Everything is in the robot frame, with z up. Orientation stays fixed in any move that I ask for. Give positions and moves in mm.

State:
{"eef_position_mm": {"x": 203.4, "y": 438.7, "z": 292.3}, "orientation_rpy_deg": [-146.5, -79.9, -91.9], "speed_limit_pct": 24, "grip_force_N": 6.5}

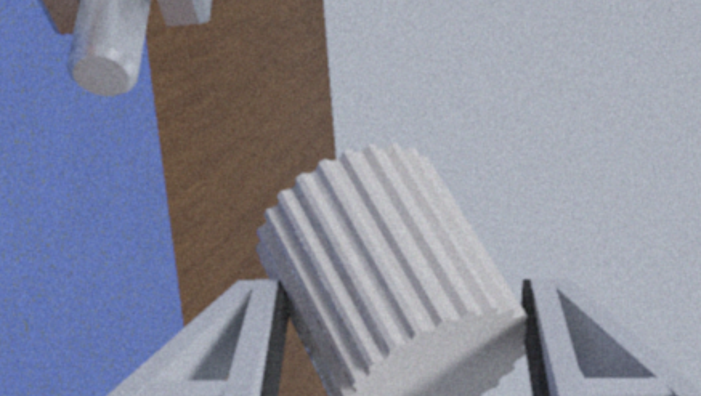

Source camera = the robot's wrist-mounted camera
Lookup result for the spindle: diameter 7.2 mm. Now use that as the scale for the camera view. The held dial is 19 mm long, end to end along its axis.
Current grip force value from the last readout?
6.5 N
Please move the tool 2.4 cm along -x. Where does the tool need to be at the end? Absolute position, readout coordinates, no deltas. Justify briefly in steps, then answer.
Now at {"x": 203.4, "y": 438.7, "z": 292.3}
Move by {"x": -24.0, "y": 0.0, "z": 0.0}
x: 203.4 - 24.0 = 179.4
y: 438.7 + 0.0 = 438.7
z: 292.3 + 0.0 = 292.3
Answer: {"x": 179.4, "y": 438.7, "z": 292.3}
